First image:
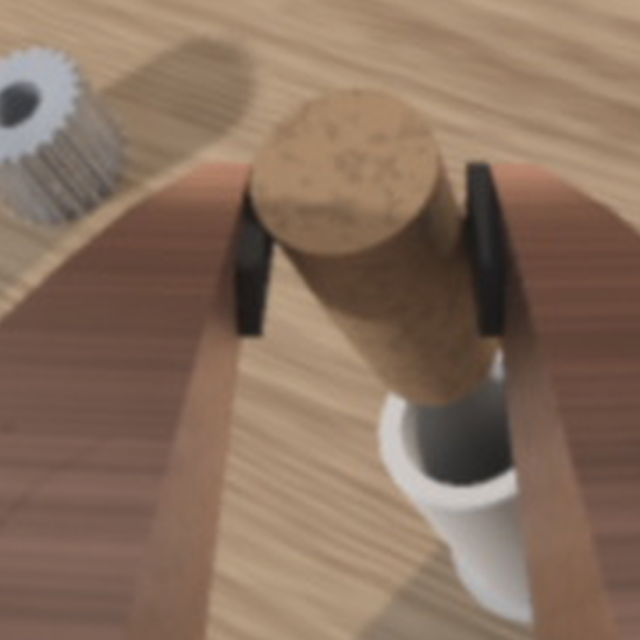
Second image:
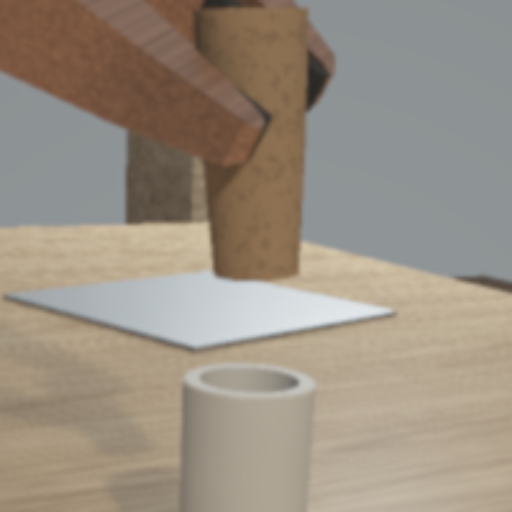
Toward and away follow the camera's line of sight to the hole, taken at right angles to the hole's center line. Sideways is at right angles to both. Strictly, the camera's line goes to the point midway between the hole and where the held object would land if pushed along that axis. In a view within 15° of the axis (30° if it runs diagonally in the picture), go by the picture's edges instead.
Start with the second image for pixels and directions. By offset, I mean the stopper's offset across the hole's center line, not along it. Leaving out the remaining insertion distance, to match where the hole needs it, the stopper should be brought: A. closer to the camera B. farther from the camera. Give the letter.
B
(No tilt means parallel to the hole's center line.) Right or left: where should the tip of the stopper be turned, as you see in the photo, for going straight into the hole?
left
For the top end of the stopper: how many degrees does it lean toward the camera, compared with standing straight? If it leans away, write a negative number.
+2°
